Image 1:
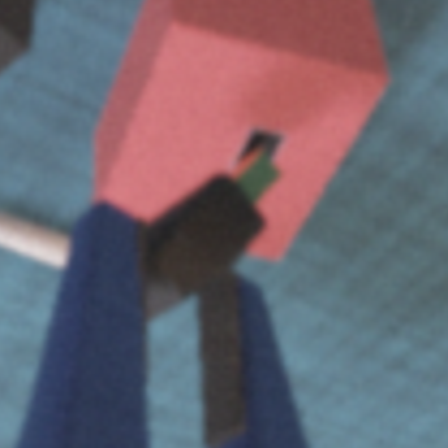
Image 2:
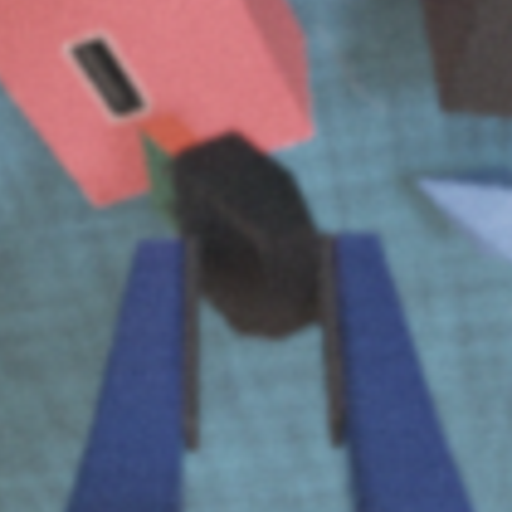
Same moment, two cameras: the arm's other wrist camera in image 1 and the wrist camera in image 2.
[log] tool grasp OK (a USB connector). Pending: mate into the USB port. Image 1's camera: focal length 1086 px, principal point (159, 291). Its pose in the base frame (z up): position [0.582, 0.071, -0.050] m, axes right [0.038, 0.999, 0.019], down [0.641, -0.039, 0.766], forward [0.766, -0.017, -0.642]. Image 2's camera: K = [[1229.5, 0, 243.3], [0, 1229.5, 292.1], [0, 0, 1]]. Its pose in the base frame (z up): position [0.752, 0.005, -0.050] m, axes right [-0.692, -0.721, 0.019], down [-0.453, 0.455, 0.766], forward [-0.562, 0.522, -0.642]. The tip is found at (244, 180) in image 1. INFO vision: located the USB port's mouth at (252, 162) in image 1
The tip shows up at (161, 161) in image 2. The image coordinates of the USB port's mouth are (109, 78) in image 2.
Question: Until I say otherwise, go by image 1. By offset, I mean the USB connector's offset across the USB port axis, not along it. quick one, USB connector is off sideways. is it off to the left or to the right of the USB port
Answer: to the left
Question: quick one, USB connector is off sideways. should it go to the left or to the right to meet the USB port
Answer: to the right
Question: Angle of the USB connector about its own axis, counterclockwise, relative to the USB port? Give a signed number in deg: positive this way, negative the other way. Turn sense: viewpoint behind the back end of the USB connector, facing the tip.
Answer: -22
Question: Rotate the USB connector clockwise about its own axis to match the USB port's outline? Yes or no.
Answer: no
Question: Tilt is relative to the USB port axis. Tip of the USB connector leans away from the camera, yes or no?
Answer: Yes
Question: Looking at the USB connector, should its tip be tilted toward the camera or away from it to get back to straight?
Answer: toward
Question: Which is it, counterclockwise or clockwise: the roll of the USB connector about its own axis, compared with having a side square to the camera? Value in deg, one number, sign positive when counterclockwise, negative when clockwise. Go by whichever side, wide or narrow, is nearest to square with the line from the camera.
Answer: -10
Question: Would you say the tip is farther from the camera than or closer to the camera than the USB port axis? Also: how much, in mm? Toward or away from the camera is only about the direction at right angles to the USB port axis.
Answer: closer, 7.2 mm
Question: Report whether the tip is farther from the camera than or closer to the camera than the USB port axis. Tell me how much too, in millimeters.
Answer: closer, 7.2 mm
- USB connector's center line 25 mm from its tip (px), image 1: (151, 280)
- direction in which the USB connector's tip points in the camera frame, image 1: [0.49, -0.54, 0.68]
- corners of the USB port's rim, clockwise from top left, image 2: (64, 47), (102, 33), (151, 107), (115, 120)
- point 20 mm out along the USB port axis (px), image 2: (99, 196)
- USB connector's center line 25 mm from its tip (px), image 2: (273, 265)
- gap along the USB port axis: 10.7 mm
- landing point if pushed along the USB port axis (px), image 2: (163, 100)
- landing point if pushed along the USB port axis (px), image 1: (239, 126)
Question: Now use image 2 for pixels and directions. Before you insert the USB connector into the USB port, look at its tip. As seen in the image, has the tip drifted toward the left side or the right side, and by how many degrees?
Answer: The left side, 28 degrees
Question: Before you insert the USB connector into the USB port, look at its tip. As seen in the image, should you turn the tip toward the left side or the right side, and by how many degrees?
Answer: The right side, 28 degrees
